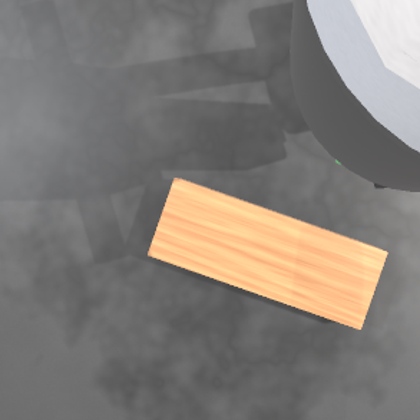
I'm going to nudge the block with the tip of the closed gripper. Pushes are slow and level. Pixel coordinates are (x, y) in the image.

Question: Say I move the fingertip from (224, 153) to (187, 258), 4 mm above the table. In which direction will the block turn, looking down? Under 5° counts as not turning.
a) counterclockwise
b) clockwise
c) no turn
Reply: a
